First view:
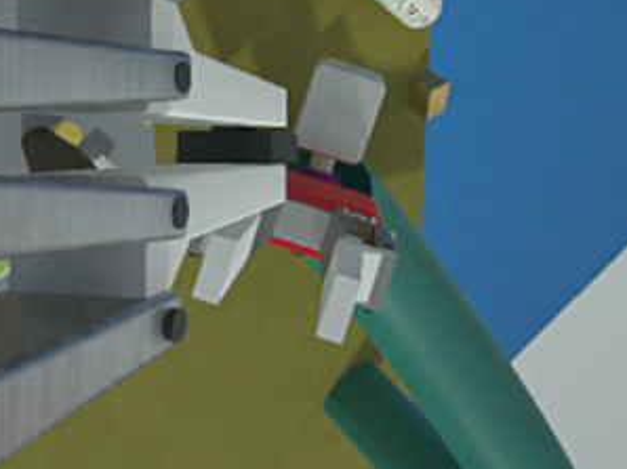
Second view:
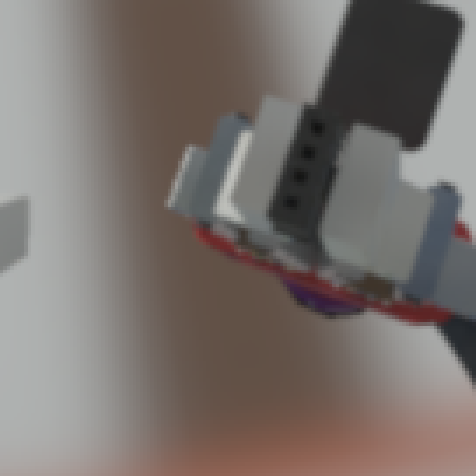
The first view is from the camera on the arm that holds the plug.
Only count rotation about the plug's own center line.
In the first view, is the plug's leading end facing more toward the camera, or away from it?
Away
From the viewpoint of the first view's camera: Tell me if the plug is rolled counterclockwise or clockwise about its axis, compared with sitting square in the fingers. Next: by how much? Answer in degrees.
0°
